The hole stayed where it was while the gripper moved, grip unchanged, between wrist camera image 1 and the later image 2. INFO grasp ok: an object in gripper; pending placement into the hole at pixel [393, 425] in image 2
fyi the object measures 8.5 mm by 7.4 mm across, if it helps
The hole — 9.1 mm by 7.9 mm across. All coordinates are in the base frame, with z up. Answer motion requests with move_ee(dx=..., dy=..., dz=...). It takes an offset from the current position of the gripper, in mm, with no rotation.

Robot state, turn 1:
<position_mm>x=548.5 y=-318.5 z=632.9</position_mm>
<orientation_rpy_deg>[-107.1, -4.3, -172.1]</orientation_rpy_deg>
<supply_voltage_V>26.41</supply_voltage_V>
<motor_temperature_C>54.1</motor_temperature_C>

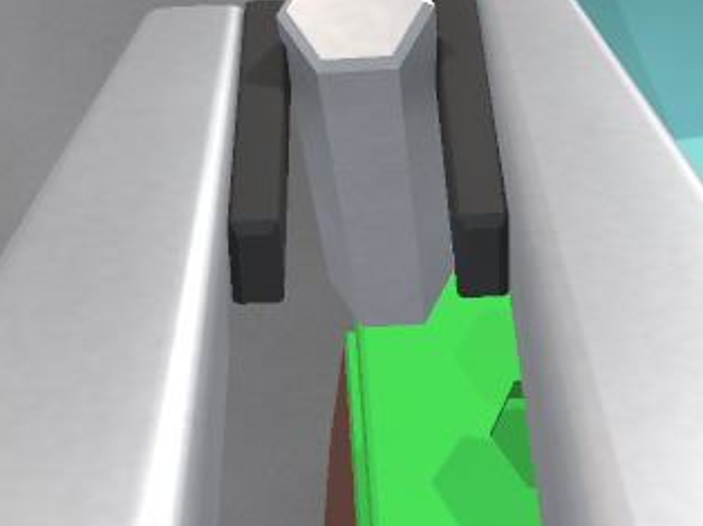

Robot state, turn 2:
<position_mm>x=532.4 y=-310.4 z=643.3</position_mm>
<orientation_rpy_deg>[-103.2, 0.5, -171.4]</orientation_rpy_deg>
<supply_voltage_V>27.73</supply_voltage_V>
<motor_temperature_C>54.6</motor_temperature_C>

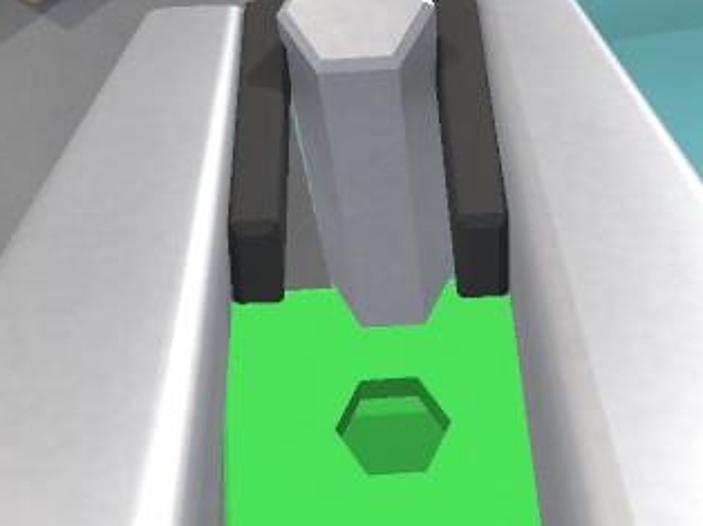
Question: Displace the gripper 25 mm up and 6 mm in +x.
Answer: move_ee(dx=6.0, dy=0.0, dz=25.0)
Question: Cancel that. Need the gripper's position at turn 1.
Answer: x=548.5 y=-318.5 z=632.9
